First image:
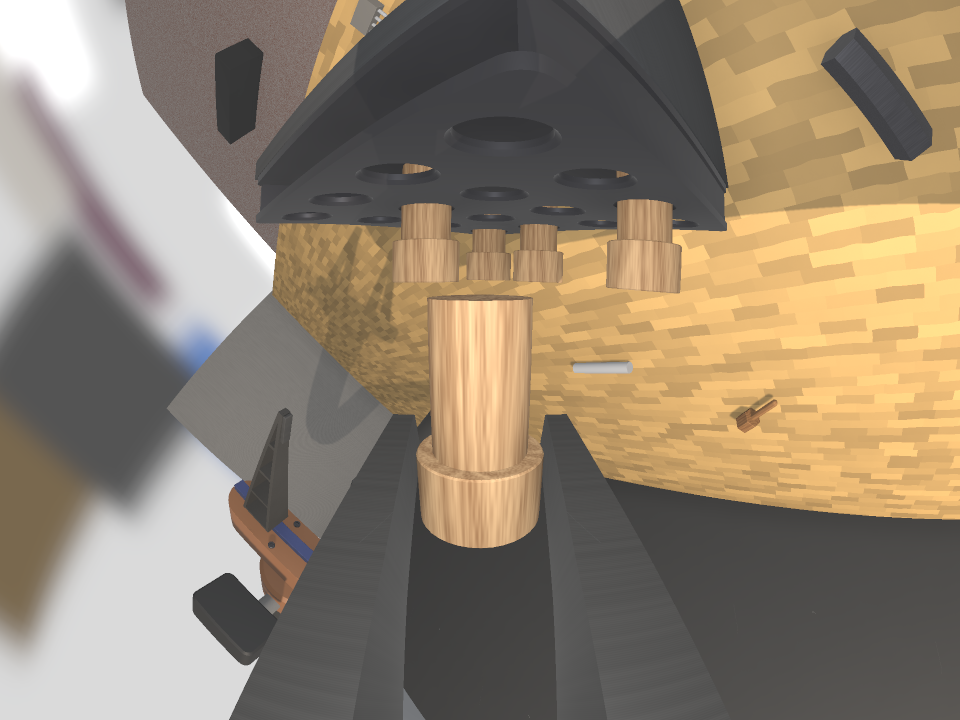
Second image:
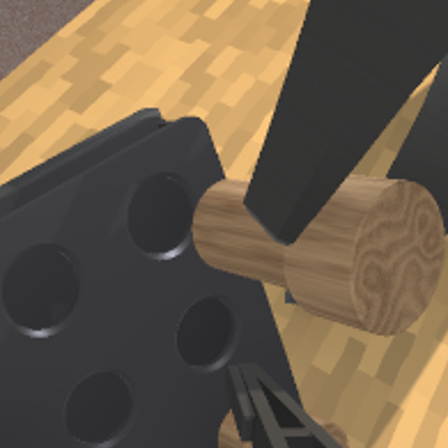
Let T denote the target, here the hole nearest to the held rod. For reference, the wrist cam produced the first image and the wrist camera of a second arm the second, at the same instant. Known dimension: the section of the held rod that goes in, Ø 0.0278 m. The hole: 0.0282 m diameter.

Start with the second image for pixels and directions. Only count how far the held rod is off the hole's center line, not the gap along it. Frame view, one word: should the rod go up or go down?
down
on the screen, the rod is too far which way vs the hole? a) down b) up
b
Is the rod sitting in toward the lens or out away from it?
in
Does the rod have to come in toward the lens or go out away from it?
out
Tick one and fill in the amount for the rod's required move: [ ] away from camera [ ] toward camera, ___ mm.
Away from camera, 5.5 mm
